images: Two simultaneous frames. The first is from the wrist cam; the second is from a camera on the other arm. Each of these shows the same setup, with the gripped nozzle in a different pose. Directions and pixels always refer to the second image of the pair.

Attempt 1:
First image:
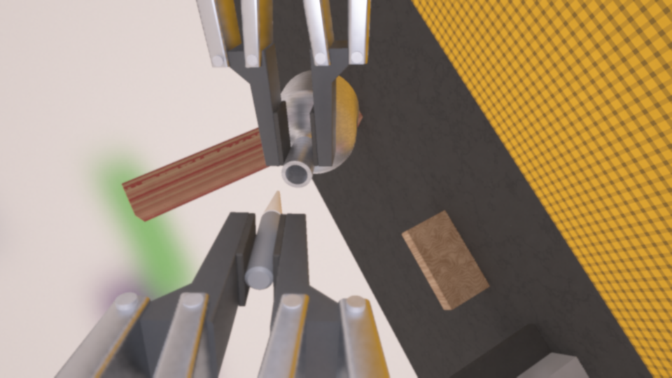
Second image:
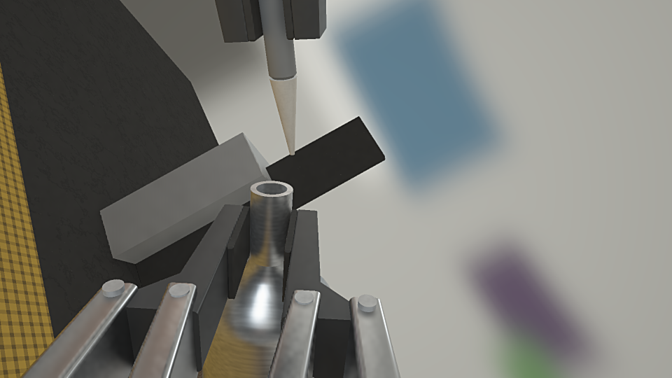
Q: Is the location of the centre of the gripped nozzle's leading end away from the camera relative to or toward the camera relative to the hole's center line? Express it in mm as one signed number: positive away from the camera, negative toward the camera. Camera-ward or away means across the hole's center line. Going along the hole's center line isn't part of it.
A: 1

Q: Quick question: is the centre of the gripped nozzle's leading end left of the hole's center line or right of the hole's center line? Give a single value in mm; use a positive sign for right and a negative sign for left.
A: 7

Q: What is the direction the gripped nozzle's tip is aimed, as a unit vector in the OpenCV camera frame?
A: [0.05, 0.86, 0.50]

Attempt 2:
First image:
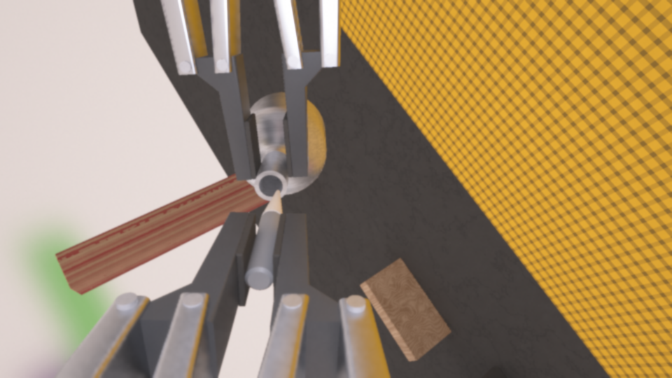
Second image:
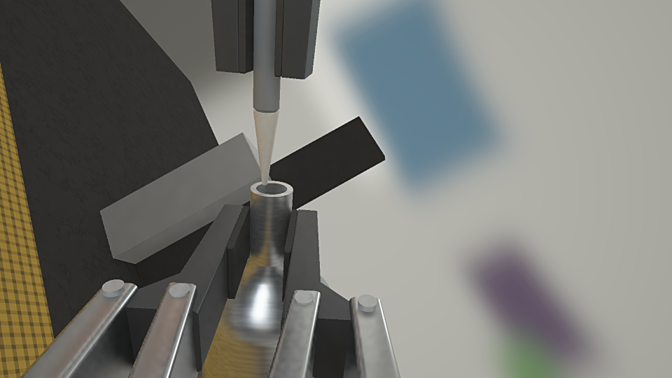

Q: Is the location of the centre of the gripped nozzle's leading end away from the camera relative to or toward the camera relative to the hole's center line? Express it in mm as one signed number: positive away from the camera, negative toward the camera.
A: 3

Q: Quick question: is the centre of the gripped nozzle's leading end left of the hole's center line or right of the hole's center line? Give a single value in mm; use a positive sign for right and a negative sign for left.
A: -3

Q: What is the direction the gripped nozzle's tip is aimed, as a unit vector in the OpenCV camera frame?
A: [-0.09, 0.93, 0.37]

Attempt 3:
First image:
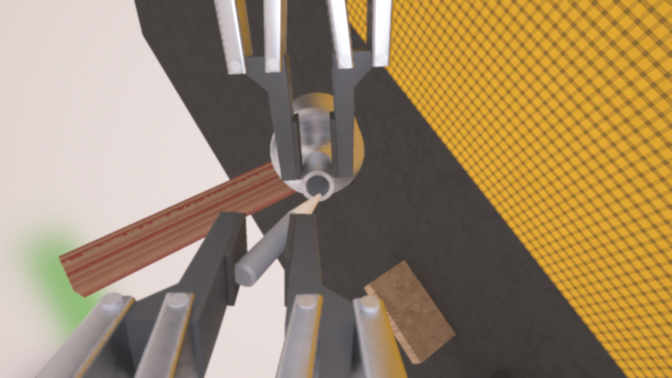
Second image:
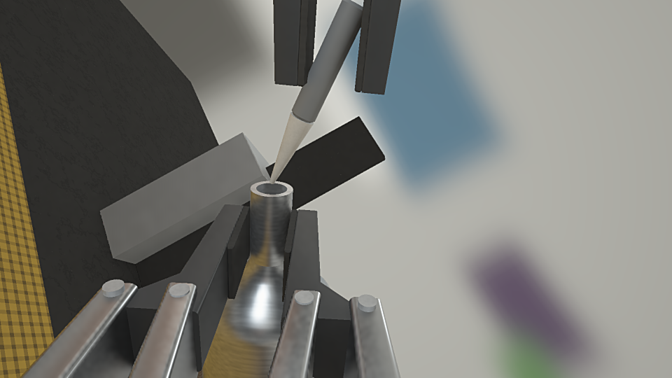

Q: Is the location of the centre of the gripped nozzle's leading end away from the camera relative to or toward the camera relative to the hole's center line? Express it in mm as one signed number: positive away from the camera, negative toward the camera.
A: 4

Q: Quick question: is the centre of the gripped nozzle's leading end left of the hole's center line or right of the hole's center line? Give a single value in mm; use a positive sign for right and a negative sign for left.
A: 0

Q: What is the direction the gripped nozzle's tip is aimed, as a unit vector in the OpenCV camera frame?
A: [-0.45, 0.82, 0.35]

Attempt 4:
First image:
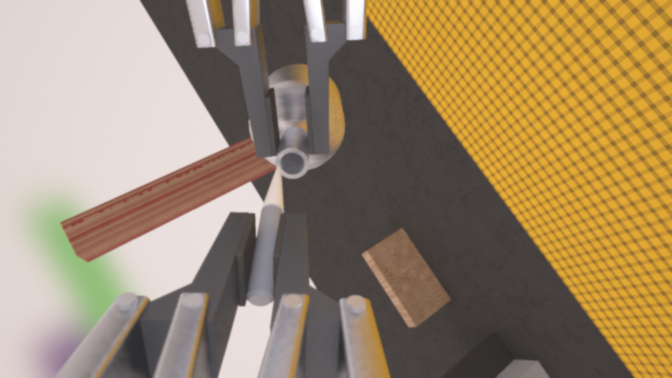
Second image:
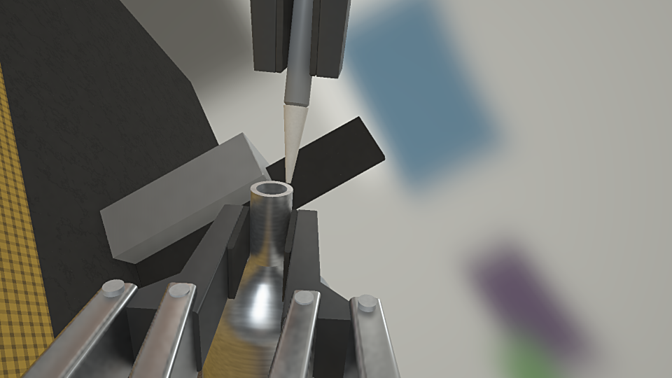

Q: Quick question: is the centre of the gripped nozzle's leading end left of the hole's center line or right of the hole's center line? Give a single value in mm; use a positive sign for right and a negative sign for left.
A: 6

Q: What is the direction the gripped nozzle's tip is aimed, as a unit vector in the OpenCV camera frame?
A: [-0.12, 0.99, 0.12]

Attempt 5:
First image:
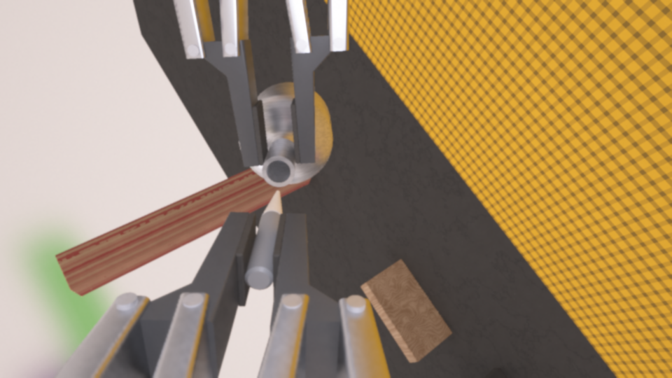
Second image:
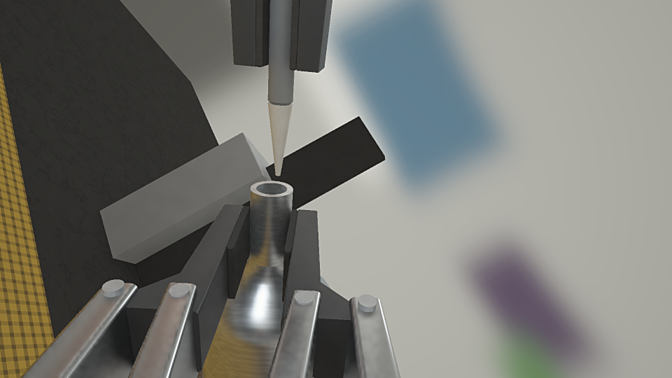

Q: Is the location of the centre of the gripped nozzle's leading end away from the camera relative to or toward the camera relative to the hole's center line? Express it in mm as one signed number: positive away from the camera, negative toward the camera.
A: 9

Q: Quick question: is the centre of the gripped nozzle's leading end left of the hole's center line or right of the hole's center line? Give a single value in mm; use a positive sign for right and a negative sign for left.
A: 2

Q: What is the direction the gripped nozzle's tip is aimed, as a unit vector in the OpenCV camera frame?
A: [-0.09, 0.93, 0.37]

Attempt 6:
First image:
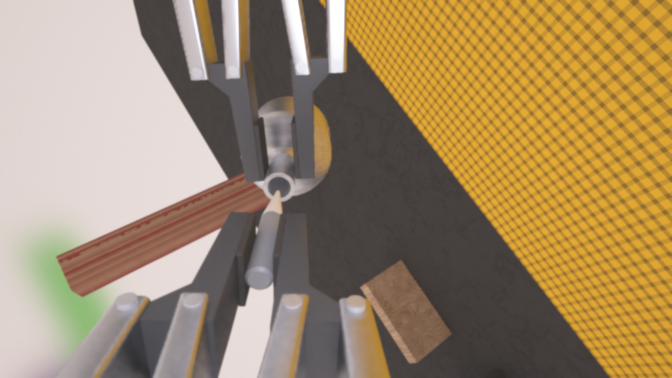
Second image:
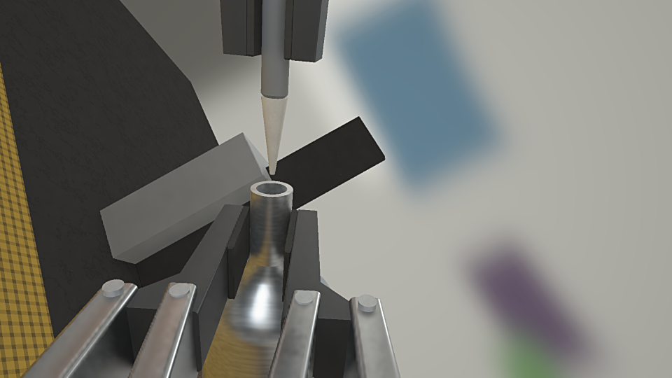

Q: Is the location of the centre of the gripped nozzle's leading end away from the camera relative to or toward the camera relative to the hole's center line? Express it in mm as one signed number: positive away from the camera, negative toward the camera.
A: 0

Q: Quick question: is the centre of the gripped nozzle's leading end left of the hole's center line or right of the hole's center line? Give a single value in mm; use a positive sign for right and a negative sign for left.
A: 0

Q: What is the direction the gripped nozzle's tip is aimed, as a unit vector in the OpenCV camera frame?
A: [-0.09, 0.93, 0.37]
